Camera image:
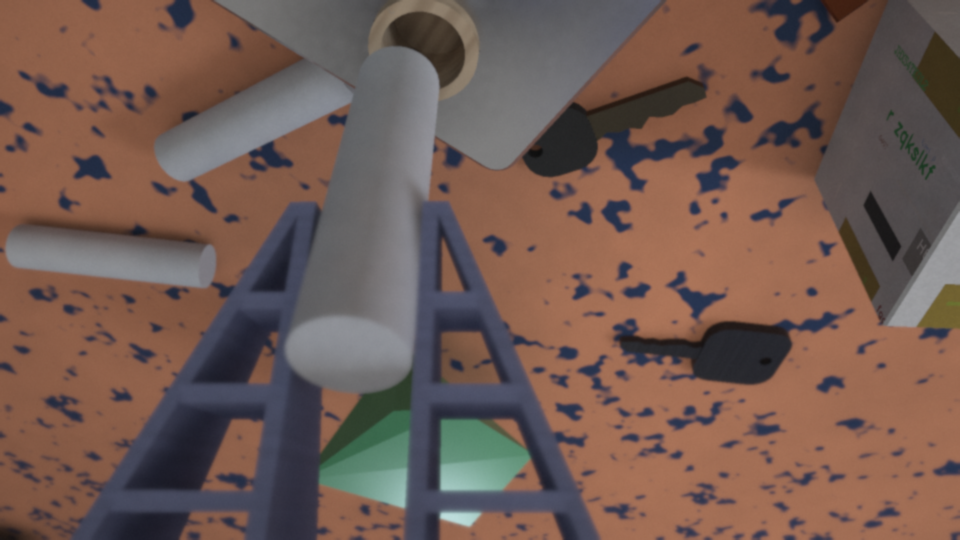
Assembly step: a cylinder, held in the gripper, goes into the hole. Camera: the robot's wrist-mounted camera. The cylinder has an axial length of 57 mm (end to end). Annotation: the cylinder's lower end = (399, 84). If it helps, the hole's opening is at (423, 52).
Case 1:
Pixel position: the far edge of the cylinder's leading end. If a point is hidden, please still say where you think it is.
(390, 117)
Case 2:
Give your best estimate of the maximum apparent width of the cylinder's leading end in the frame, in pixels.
82 px
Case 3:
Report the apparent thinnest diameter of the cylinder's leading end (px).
71 px
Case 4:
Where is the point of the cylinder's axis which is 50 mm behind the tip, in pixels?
(357, 309)
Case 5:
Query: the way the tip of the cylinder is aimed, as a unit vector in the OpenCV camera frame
[0.01, -0.71, 0.71]
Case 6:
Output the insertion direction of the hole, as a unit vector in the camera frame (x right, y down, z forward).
[0.07, -0.71, 0.71]
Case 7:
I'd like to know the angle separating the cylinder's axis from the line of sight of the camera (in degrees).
30°
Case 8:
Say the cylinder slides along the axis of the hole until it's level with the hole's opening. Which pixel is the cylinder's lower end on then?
(409, 49)
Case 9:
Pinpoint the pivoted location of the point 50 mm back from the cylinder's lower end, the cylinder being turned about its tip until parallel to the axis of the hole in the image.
(332, 307)
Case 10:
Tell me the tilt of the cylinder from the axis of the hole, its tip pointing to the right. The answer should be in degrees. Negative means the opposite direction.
-3
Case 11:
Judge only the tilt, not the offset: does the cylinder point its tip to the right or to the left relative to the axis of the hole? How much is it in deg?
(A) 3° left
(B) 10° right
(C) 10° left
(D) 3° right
A
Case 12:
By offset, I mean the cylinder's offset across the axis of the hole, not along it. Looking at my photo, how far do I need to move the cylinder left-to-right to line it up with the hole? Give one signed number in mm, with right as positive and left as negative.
+2.5 mm
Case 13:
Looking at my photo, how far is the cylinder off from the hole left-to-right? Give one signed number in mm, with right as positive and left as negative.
-2.5 mm
